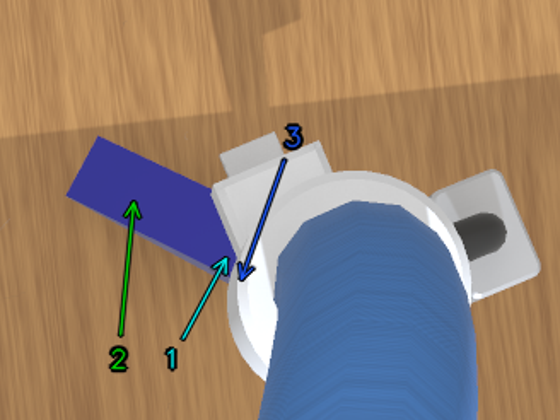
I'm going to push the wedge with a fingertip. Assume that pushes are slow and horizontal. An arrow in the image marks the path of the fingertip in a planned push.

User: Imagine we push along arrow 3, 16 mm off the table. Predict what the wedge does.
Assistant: It slides, and turns clockwise by about 35° (seen from above).
